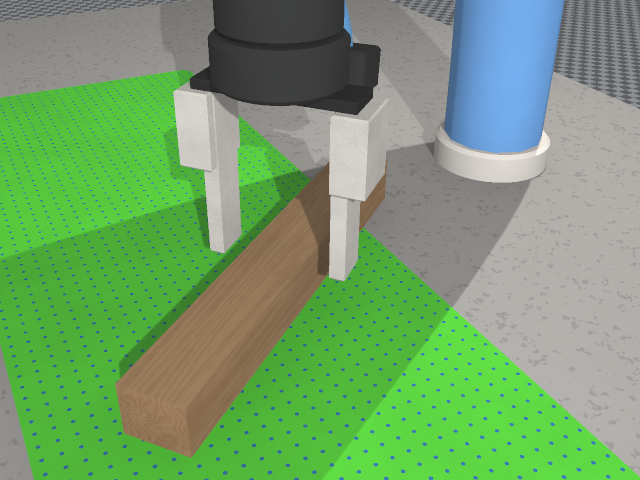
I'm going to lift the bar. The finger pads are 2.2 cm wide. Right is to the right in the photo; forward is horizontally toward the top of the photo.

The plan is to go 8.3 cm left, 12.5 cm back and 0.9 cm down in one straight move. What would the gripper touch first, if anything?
The bar
